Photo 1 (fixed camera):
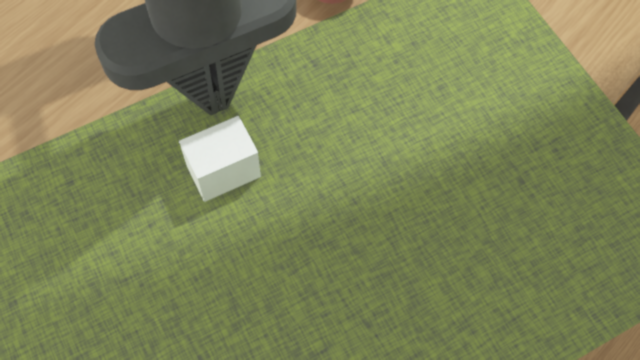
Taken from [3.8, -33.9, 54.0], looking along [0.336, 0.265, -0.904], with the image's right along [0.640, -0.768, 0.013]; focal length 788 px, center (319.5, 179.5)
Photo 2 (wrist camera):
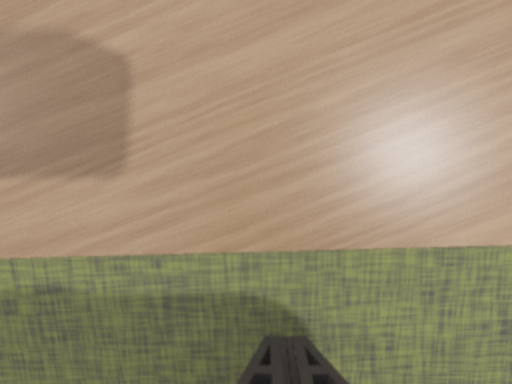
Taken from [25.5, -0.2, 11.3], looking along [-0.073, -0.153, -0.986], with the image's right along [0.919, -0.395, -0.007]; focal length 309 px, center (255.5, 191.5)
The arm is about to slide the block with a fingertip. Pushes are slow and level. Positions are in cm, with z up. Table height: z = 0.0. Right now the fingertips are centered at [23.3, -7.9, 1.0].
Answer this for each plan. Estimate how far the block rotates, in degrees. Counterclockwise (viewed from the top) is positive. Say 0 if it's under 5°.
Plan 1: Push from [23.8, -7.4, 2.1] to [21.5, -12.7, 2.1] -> -33
